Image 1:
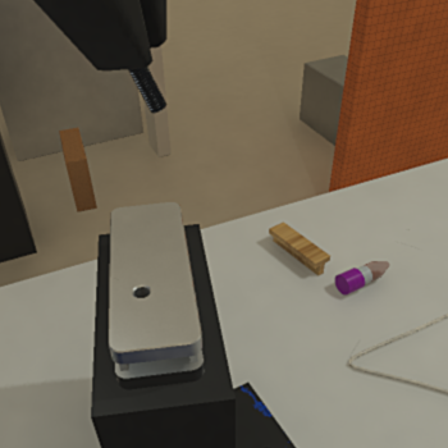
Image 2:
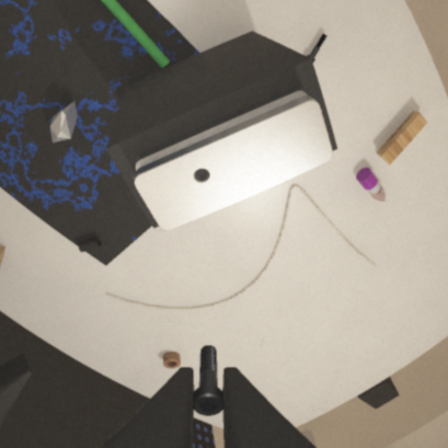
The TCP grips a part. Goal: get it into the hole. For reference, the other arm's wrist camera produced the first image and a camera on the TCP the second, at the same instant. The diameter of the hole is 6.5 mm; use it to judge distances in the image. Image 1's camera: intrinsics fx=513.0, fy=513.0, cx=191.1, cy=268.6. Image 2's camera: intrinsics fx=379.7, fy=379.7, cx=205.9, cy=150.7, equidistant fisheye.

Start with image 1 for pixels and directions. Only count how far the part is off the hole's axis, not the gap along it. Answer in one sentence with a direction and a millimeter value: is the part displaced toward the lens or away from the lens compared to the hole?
It is displaced 13.5 mm toward the lens.

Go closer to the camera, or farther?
Farther.

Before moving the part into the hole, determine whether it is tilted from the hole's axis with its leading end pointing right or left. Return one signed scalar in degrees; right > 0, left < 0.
21

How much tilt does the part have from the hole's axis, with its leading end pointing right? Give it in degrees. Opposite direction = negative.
21
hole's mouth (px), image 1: [141, 291]
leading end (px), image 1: [158, 108]
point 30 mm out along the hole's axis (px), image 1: [131, 229]
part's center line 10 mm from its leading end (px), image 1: [140, 74]
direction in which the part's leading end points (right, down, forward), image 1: [0.42, 0.67, 0.61]
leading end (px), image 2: [208, 351]
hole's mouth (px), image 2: [201, 175]
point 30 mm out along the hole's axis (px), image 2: [210, 213]
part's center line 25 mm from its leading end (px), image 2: [208, 406]
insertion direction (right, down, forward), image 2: [-0.12, -0.41, 0.91]
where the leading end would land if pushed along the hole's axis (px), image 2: [186, 210]
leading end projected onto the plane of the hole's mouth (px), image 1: [179, 312]
